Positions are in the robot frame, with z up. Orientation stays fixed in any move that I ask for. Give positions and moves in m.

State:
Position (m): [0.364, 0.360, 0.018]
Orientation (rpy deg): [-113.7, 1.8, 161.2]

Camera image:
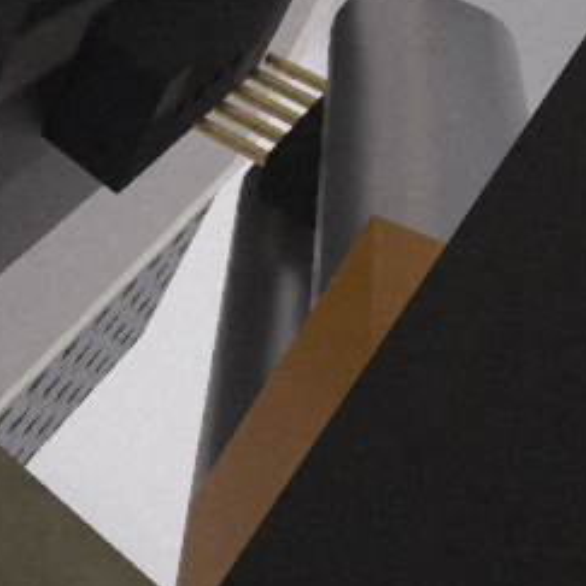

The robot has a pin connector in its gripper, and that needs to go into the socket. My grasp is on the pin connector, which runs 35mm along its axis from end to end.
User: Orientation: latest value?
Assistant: [-113.7, 1.8, 161.2]
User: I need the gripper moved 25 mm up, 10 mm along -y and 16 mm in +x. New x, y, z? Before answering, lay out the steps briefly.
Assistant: Now at [0.364, 0.360, 0.018]
Move by [0.016, -0.010, 0.025]
x: 0.364 + 0.016 = 0.380
y: 0.360 - 0.010 = 0.350
z: 0.018 + 0.025 = 0.043
Answer: [0.380, 0.350, 0.043]
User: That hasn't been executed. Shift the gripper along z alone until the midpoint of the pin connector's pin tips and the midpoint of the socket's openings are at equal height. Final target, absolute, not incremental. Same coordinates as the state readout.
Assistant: [0.364, 0.360, 0.016]
